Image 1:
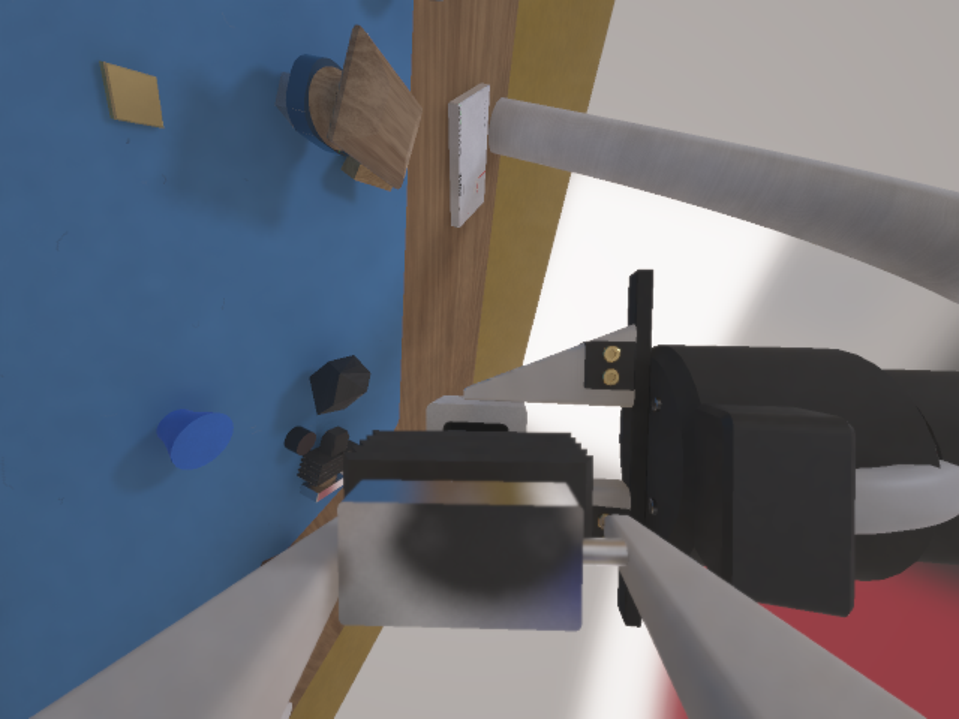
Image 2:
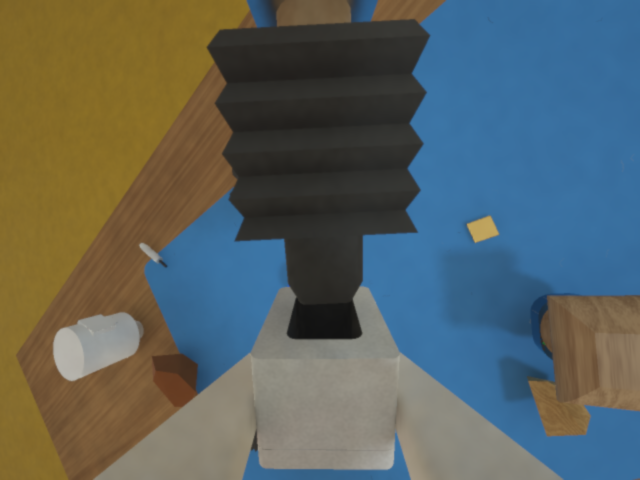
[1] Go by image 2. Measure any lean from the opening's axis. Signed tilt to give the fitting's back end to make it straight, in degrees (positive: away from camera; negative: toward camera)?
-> +4°

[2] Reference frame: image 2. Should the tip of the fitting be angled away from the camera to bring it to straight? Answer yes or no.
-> no

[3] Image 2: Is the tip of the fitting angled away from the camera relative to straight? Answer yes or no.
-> yes

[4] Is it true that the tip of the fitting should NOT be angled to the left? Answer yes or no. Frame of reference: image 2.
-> no

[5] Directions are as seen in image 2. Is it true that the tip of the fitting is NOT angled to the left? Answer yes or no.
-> yes

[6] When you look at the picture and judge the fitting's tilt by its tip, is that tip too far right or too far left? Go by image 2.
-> The tip is too far right.
